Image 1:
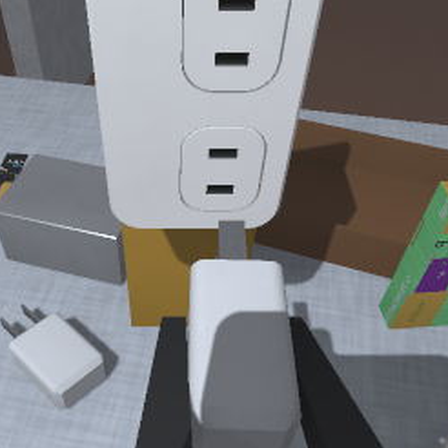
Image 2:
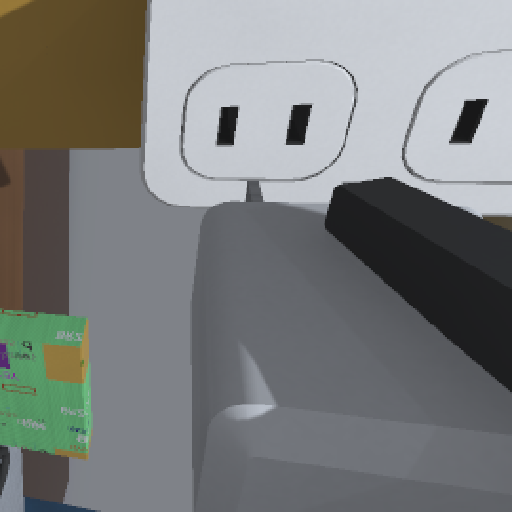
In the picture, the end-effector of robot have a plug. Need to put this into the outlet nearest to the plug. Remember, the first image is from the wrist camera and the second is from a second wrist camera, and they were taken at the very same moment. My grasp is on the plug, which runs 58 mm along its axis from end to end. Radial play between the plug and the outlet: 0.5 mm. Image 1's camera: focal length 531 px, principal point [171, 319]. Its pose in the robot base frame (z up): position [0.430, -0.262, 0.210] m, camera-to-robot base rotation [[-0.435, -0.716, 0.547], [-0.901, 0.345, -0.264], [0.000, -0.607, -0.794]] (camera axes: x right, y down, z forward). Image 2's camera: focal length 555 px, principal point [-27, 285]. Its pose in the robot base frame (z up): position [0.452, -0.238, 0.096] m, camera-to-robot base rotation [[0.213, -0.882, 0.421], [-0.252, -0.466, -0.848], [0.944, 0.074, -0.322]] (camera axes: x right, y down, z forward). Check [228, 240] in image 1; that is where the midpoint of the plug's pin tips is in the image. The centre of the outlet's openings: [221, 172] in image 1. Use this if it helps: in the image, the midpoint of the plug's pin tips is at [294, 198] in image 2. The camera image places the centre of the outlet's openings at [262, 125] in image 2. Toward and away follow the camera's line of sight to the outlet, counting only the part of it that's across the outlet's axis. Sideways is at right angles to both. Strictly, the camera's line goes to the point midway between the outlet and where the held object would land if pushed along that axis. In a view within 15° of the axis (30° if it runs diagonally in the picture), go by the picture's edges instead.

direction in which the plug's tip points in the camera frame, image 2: [0.30, -0.56, 0.77]
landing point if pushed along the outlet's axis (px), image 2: [274, 125]
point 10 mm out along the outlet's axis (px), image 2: [266, 145]
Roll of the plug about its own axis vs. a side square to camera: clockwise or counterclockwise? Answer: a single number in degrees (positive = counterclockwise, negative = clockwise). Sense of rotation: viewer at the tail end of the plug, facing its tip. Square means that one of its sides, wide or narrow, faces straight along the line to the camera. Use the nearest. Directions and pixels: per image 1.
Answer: -6.7
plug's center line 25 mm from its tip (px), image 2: [325, 290]
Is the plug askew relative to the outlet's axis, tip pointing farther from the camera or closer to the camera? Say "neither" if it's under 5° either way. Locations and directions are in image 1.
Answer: neither
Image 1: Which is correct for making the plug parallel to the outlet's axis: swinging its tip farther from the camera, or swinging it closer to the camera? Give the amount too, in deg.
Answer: 0.9° closer
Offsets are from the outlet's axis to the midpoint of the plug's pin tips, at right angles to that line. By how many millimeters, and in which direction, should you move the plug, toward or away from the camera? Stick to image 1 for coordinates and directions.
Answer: 2 mm away from the camera
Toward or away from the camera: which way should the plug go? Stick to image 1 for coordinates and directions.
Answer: Away from the camera
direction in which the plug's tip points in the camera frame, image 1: [0.04, -0.79, 0.61]
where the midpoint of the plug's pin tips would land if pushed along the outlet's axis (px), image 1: [221, 166]
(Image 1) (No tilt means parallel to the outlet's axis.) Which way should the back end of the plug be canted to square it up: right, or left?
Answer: It should be canted right.
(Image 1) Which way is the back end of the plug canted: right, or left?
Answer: It's canted left.
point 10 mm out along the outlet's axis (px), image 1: [223, 194]
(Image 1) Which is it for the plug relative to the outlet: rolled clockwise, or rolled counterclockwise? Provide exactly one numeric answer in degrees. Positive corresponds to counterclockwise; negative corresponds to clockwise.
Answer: 0.0
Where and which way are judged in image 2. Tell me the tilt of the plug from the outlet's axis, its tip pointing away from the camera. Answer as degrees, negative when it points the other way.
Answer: 1.8
